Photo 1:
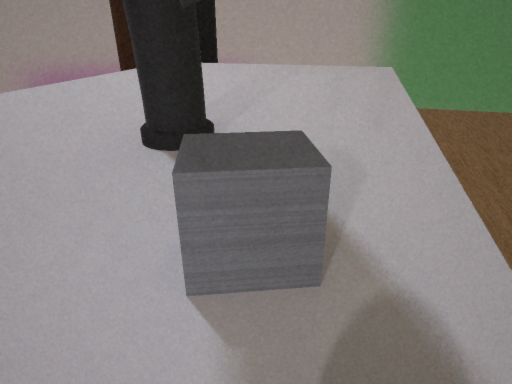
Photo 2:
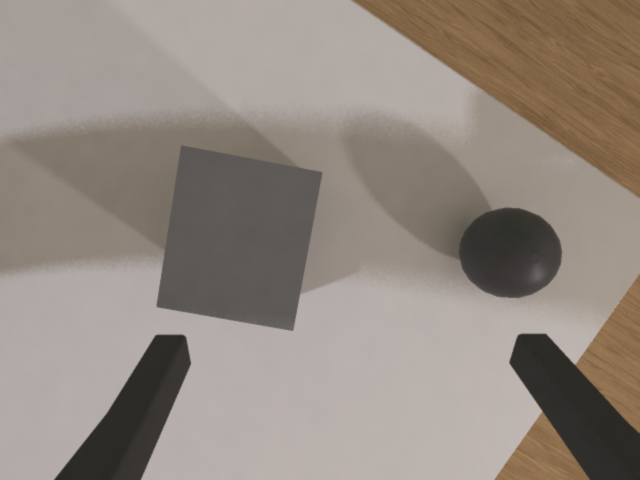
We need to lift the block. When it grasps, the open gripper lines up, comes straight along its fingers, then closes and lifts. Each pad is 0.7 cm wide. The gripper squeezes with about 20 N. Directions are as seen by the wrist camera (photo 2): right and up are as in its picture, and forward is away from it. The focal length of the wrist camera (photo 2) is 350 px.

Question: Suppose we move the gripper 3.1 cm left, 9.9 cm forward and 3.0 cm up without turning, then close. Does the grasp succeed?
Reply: No

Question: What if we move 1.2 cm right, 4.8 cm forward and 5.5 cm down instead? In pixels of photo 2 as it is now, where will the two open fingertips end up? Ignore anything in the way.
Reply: [265, 450] and [475, 448]

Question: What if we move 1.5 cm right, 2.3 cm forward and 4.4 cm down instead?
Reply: [262, 463] and [518, 461]

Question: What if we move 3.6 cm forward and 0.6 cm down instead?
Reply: [226, 335] and [457, 334]

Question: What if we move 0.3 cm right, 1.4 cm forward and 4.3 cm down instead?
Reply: [217, 479] and [496, 476]
